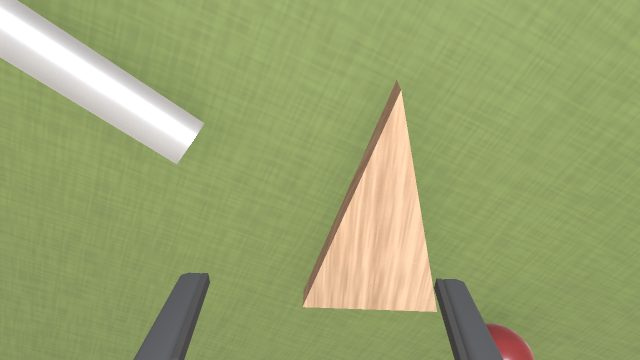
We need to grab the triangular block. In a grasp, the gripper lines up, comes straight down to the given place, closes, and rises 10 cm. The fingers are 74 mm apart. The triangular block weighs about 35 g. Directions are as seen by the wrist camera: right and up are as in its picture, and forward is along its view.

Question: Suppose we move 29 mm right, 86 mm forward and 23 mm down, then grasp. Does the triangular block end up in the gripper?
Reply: Yes.

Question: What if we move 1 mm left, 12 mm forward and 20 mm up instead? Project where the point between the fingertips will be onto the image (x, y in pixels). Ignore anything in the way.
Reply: (318, 215)

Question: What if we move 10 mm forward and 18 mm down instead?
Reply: (321, 324)

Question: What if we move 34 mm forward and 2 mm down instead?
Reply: (322, 263)

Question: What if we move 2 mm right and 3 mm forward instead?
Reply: (326, 277)
